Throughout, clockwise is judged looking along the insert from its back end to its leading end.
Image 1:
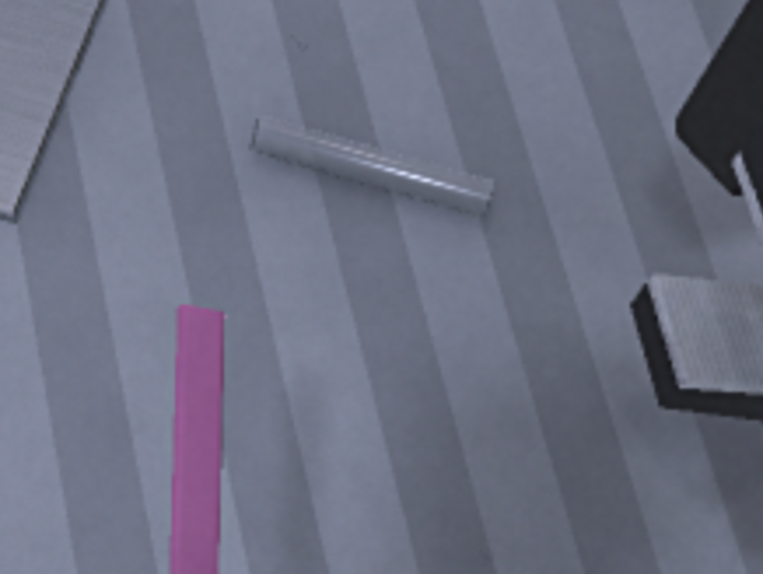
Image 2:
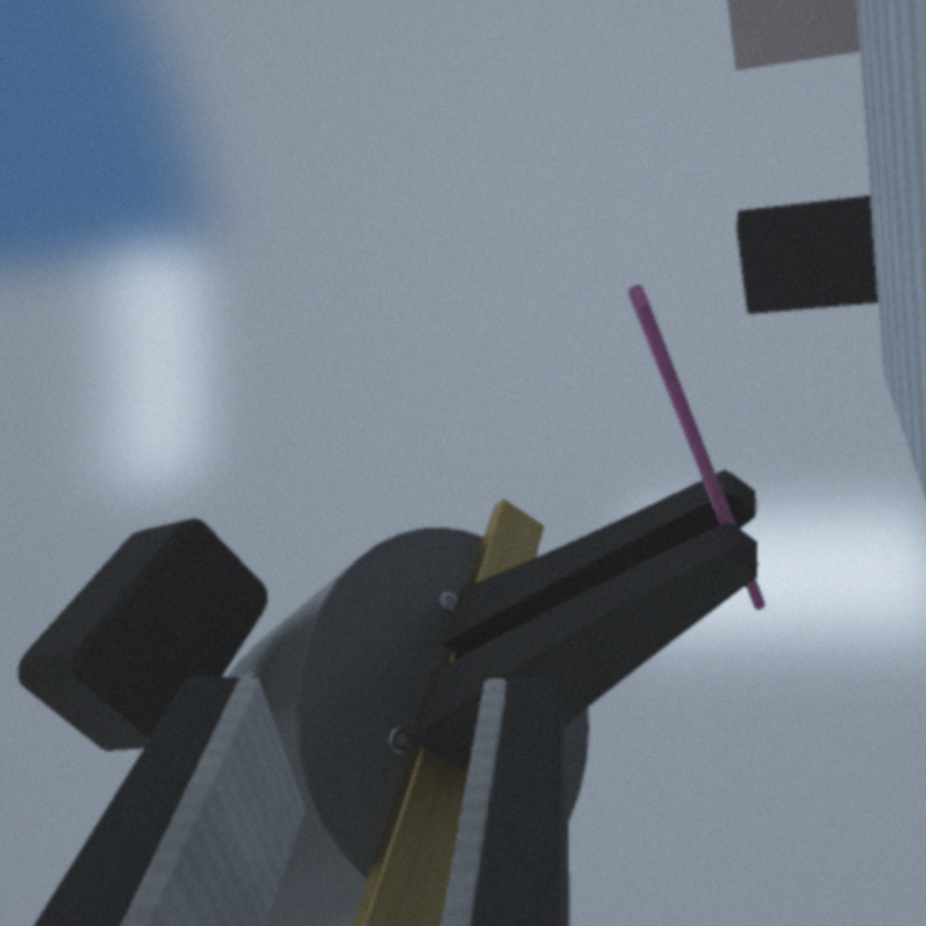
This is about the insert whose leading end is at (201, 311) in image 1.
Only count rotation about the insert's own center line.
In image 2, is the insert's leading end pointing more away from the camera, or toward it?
toward

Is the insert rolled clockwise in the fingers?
yes
